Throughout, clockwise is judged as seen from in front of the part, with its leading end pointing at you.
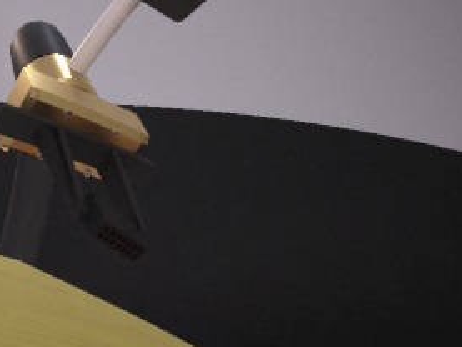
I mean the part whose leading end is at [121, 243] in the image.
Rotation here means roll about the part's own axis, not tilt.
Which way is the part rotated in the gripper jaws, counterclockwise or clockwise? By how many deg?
13° clockwise

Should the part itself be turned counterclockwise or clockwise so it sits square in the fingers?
counterclockwise
